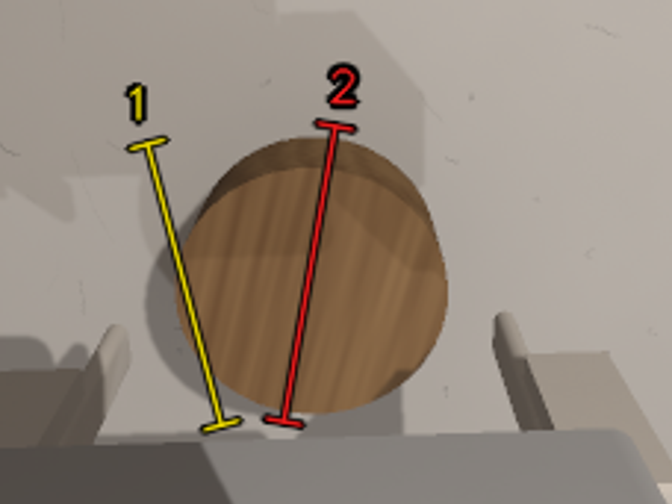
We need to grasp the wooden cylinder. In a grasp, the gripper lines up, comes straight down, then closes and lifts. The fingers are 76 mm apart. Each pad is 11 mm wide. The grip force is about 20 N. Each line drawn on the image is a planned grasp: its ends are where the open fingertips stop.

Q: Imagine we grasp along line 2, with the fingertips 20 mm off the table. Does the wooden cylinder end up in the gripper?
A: Yes
